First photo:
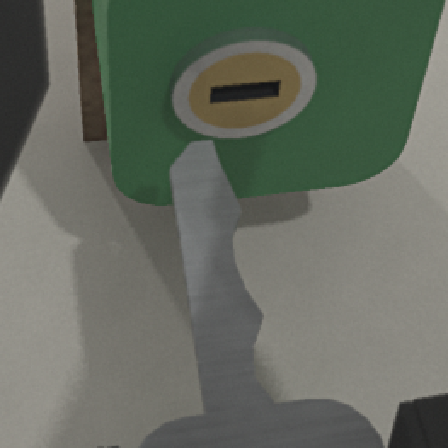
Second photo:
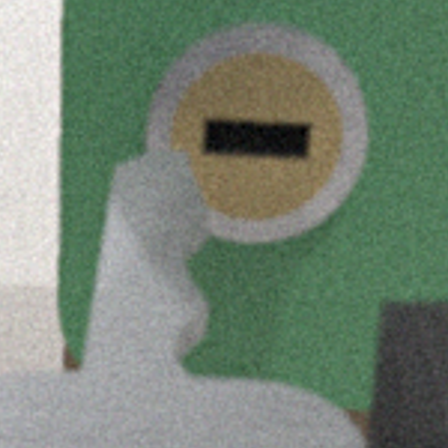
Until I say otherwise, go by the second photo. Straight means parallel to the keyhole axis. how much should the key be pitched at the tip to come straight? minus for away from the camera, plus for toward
-9°

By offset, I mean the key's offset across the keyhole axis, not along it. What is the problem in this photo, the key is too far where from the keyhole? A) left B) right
A
